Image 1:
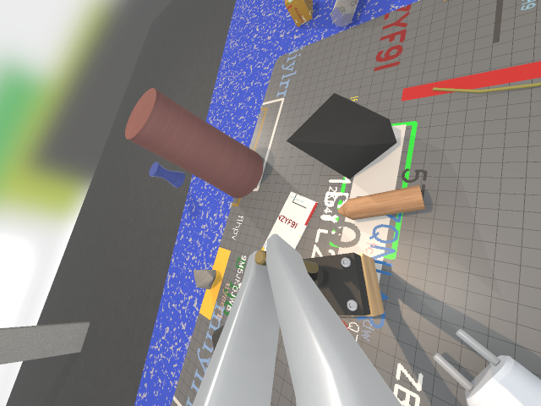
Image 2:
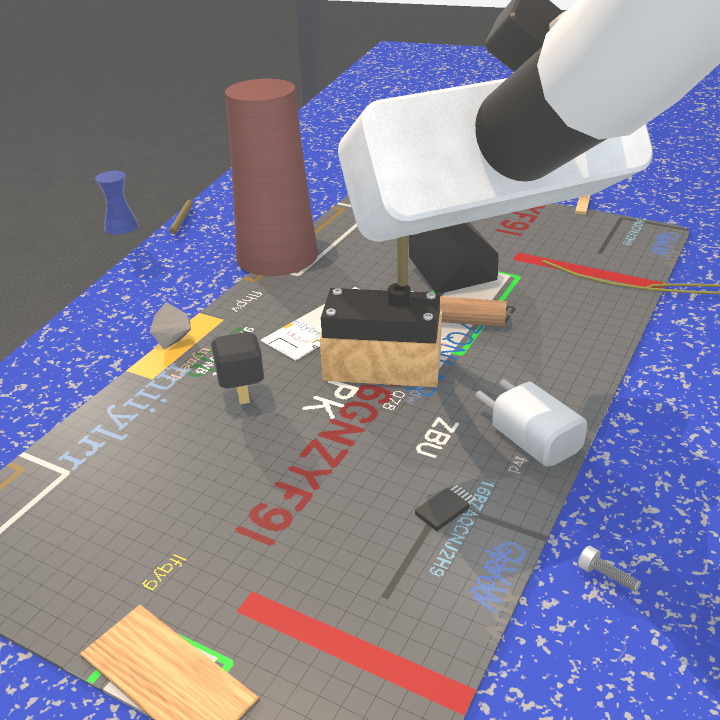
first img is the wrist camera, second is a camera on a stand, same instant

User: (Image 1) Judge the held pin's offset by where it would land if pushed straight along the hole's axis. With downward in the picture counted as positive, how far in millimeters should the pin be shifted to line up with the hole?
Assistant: +4.6 mm
